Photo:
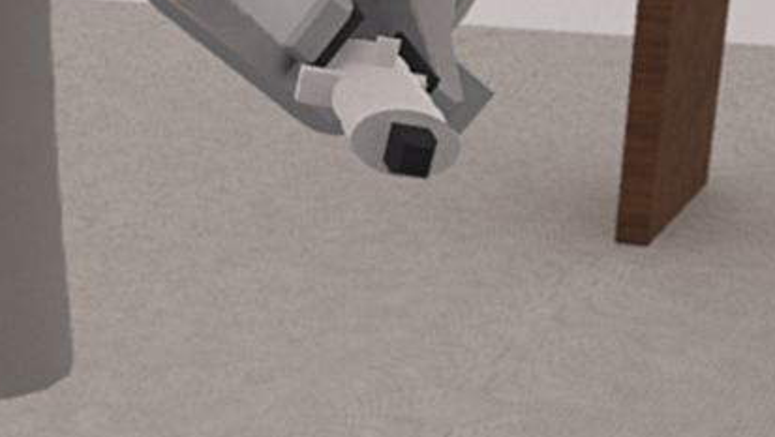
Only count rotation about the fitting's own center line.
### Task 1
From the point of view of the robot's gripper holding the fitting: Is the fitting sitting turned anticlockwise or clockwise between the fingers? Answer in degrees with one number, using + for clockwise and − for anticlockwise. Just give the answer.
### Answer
28

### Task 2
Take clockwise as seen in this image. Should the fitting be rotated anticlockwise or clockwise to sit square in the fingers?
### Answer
clockwise

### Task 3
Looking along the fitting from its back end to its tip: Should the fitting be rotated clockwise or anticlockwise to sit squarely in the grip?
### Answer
anticlockwise
